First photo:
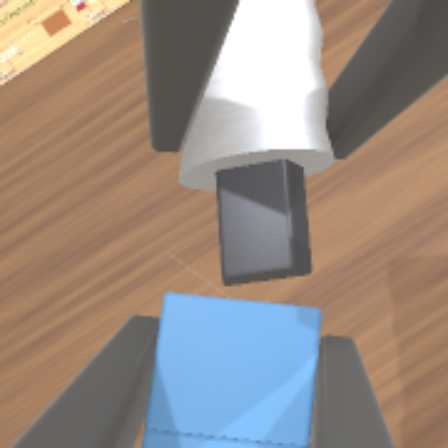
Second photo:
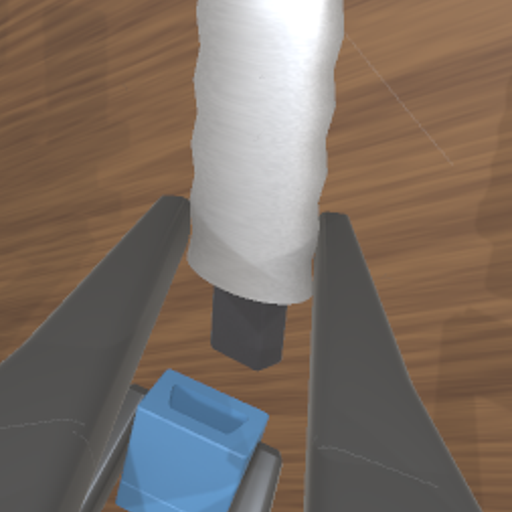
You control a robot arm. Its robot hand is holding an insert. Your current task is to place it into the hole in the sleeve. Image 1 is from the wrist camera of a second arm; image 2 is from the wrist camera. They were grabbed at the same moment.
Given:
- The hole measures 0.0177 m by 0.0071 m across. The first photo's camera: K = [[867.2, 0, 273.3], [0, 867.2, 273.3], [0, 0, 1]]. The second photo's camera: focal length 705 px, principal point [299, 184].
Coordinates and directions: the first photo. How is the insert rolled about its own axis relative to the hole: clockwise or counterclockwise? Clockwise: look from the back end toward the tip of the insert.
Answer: clockwise

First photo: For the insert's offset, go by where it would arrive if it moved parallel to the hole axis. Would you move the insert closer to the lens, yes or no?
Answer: Yes

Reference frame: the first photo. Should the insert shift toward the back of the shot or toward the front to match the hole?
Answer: Toward the front

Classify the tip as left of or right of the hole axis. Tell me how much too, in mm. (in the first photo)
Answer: 2 mm right

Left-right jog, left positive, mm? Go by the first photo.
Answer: 2 mm

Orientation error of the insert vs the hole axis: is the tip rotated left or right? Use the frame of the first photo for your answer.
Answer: right

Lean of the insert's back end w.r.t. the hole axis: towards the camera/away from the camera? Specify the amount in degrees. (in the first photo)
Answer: 1° towards
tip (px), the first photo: [262, 276]
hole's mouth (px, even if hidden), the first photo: [244, 310]
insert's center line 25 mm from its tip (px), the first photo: [253, 145]
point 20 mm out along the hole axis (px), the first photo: [258, 195]
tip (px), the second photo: [242, 352]
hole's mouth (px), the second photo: [205, 410]
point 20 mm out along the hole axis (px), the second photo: [226, 335]
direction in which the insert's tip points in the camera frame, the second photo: [-0.10, 0.91, 0.40]
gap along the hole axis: 9 mm
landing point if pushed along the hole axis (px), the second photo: [232, 383]
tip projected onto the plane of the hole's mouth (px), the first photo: [257, 326]

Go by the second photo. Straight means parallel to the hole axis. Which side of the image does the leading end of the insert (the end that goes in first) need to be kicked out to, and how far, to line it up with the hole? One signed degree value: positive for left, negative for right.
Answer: 10°

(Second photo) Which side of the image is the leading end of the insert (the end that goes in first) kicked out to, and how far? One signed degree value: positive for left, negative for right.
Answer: -10°
